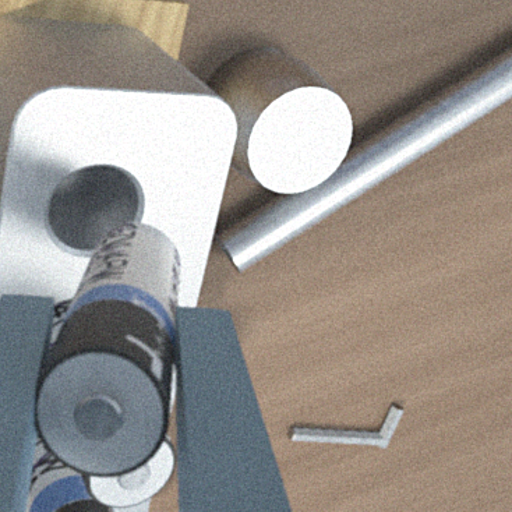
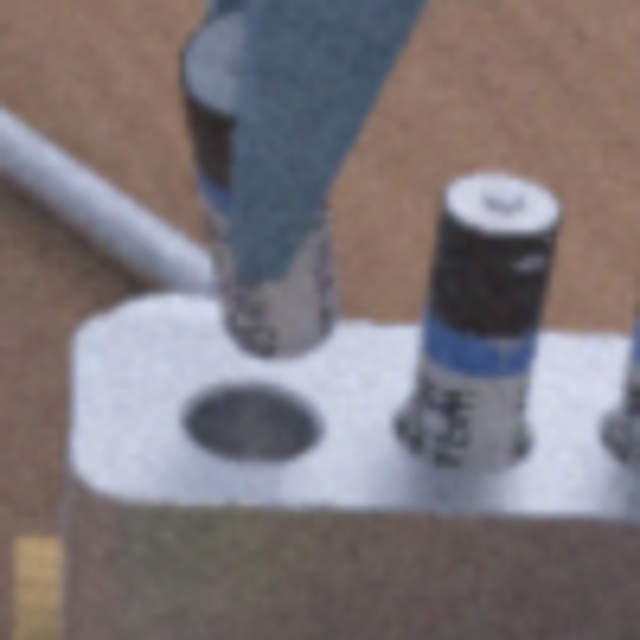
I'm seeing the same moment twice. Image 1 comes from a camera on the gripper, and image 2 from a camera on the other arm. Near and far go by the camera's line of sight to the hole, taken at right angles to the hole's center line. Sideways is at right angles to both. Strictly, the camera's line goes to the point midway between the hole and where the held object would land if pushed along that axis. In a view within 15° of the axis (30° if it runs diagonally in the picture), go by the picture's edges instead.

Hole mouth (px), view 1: [95, 211]
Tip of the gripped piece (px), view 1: [136, 265]
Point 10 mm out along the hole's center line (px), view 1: [114, 240]
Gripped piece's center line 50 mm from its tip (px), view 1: [99, 413]
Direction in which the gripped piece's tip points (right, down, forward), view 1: [0.13, -0.11, 0.99]
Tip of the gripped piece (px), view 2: [280, 312]
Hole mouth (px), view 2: [252, 421]
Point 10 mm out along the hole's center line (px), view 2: [260, 352]
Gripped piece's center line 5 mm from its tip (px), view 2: [277, 290]
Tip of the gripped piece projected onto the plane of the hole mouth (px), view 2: [269, 409]
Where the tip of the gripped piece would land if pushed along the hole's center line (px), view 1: [108, 222]
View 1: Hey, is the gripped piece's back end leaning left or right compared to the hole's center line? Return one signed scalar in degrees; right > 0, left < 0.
-13
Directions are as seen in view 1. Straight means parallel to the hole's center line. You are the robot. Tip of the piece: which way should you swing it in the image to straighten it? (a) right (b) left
b
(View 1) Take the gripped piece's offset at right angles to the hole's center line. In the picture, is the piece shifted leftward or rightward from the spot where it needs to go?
It's shifted rightward.
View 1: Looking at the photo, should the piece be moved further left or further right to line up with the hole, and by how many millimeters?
Further left, 0.7 mm
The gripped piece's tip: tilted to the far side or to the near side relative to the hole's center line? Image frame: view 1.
Far side
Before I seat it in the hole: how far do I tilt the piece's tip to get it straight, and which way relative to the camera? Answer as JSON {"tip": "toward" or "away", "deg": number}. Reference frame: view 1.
{"tip": "toward", "deg": 26}
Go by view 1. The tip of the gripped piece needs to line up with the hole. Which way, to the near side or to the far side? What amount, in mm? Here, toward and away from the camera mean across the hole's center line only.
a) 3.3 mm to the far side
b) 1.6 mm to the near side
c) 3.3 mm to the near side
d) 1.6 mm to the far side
c
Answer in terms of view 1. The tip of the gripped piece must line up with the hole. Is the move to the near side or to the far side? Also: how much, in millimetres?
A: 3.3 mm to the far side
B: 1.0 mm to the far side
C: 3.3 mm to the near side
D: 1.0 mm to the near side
C
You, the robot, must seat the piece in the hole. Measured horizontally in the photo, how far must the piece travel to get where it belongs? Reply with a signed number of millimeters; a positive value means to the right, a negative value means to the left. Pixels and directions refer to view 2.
-1.8 mm
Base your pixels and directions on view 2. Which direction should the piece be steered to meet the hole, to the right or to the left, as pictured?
It should be steered to the left.
